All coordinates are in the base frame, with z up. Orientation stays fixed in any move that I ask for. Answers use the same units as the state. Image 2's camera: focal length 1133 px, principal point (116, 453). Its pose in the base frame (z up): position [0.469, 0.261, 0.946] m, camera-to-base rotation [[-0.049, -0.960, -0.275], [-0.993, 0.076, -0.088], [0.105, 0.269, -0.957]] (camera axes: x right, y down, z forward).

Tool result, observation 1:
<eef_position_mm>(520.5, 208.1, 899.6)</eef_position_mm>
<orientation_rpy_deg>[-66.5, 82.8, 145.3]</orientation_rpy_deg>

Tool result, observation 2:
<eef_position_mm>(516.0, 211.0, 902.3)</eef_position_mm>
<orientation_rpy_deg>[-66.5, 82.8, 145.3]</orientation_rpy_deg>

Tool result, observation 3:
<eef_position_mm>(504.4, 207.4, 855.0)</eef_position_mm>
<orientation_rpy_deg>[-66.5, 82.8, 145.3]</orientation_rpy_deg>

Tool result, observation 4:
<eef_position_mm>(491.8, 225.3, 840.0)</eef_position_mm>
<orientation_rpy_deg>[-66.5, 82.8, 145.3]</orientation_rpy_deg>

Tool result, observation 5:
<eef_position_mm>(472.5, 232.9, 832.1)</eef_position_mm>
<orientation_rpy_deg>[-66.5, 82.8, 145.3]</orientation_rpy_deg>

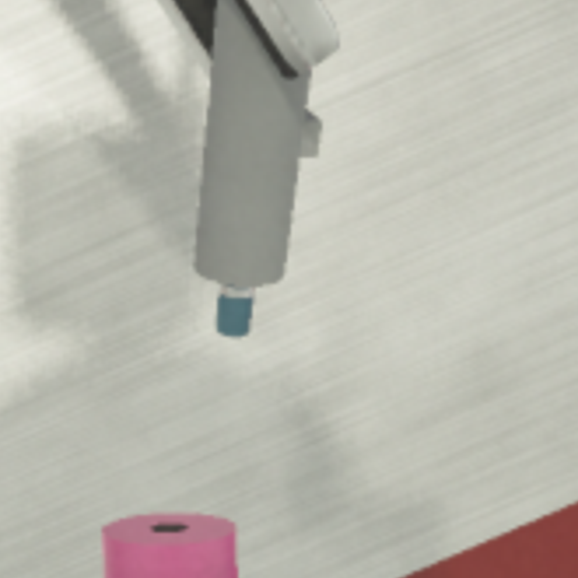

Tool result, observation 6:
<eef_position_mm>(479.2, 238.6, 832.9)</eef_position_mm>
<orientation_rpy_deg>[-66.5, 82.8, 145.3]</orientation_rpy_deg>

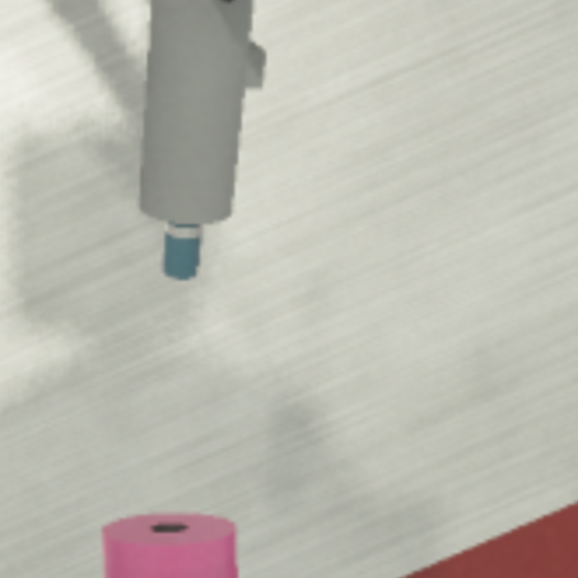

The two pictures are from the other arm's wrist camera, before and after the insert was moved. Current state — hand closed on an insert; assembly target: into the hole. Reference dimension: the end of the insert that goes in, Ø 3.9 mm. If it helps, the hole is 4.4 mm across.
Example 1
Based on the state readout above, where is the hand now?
(479.2, 238.6, 832.9)
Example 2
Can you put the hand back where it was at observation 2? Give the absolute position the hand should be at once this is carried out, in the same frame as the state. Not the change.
(516.0, 211.0, 902.3)
